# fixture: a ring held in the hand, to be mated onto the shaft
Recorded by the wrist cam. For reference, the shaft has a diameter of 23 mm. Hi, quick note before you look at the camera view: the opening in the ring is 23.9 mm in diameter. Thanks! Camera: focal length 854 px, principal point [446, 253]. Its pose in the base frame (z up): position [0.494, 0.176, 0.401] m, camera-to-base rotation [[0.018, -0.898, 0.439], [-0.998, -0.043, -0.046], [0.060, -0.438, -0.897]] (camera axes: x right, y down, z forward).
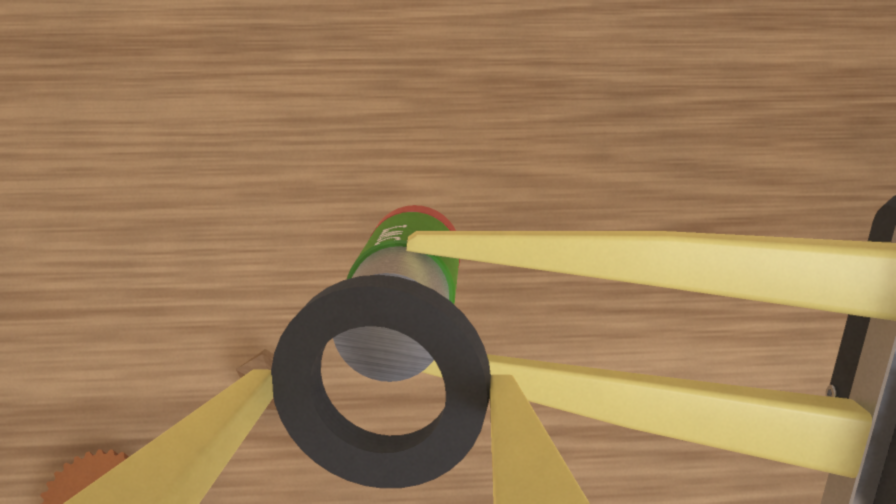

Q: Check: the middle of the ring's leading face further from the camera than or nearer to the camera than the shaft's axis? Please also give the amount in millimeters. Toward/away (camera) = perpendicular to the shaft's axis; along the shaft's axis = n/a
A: further, 1.3 mm
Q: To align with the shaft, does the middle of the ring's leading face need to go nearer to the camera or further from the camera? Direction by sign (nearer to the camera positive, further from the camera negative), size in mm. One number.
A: 1.3
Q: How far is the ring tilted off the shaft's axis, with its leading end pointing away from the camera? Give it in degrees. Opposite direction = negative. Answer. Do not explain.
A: -7
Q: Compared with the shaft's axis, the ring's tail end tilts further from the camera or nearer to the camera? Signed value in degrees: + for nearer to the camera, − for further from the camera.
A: -7
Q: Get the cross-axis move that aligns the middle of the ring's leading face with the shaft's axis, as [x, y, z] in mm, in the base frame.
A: [1.5, 2.0, 1.0]
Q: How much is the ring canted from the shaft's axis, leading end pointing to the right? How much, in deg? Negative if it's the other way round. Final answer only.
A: 5
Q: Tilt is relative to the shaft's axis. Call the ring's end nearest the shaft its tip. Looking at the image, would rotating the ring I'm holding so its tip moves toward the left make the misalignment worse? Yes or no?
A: No
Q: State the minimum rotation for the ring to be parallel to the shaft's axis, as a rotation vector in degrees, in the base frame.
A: [6, 5, 4]
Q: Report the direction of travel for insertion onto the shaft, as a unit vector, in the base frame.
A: [0.62, -0.07, -0.78]
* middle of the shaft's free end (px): [387, 328]
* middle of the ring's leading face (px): [385, 375]
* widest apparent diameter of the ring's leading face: 213 px
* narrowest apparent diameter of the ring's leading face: 188 px
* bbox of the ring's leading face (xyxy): [283, 274, 491, 468]
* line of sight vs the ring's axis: 28°
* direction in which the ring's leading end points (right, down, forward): [0.16, -0.29, 0.94]
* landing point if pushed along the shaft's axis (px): [397, 337]
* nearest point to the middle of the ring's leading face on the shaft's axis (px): [374, 364]
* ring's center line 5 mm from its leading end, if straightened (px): [382, 385]
